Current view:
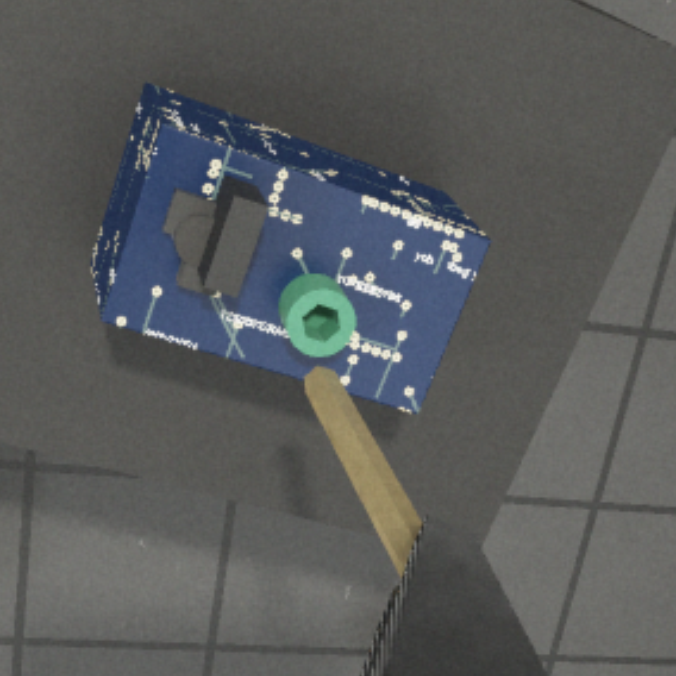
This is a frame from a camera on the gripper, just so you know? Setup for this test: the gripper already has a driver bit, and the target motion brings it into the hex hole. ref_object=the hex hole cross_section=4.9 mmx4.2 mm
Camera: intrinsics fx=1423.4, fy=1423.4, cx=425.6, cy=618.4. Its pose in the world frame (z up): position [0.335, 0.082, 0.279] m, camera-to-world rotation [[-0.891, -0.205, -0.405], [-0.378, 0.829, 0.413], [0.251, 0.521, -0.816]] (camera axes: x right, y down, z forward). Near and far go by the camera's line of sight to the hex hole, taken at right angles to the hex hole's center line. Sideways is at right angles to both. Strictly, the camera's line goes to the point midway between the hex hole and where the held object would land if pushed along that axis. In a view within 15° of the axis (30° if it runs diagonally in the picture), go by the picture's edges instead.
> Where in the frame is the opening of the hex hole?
[321, 323]

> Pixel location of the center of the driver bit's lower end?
[320, 381]

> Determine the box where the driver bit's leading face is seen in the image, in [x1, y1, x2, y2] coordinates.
[303, 365, 336, 397]

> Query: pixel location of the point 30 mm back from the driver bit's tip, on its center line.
[389, 508]

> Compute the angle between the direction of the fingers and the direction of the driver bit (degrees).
17°

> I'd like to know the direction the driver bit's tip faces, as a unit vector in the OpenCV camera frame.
[-0.27, -0.52, 0.81]

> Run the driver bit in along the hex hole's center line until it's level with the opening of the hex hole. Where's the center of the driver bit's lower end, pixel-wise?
[293, 328]

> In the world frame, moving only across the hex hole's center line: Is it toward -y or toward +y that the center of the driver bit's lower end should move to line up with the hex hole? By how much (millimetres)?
-y, 1.5 mm

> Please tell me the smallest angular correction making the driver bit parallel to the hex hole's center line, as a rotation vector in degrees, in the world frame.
[0, 1, 0]

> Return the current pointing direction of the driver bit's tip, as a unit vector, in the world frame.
[0.02, 0.01, -1.00]

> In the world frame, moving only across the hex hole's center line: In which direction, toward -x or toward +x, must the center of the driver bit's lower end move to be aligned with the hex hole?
-x

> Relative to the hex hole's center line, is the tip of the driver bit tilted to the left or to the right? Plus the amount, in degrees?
left, 1°

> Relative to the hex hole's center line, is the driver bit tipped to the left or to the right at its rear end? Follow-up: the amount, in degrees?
right, 1°

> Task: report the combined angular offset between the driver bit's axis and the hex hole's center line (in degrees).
1°
